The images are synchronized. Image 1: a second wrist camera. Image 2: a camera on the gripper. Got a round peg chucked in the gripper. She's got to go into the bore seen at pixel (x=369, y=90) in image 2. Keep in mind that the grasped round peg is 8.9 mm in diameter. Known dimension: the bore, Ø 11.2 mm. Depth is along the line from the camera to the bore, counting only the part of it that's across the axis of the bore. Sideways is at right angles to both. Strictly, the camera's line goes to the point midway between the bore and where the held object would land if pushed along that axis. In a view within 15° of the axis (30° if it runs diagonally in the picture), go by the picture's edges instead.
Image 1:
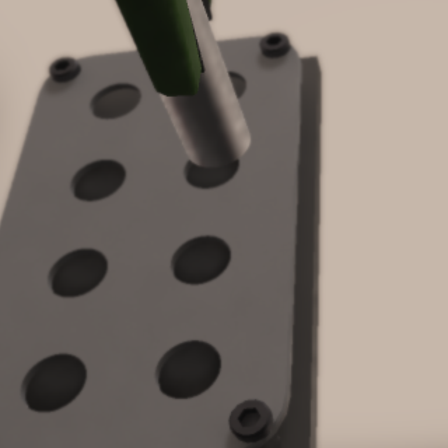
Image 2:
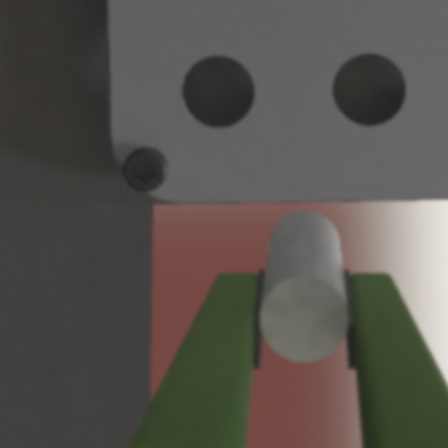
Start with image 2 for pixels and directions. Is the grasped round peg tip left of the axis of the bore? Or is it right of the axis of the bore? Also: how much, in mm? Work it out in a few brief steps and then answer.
Leading end at (304, 245), bore at (369, 90)
Gap along the axis ≈ 36.9 mm
Pushed straight in, it lands at (304, 190)
Its miss has a component of 64.9 px left
Scale that way ≈ 6.59 px/mm
Offset = 64.9 / 6.59 = 9.8 mm
Answer: left, 9.8 mm
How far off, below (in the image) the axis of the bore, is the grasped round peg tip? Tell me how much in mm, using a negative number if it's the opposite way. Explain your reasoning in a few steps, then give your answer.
Leading end at (304, 245), bore at (369, 90)
Gap along the axis ≈ 36.9 mm
Pushed straight in, it lands at (304, 190)
Its miss has a component of 100.2 px down in the image
Scale that way ≈ 6.53 px/mm
Offset = 100.2 / 6.53 = 15.3 mm
Answer: 15.3
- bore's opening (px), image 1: (200, 259)
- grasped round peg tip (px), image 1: (218, 143)
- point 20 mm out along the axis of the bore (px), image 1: (161, 184)
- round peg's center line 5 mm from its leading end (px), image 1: (207, 116)
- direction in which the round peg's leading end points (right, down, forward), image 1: [0.09, 0.55, 0.83]
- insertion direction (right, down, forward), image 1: [0.09, 0.55, 0.83]
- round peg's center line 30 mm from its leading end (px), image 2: (304, 311)
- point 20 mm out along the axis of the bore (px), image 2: (376, 106)
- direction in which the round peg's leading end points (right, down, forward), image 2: [0.00, -0.08, 1.00]
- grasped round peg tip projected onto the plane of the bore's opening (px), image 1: (281, 296)
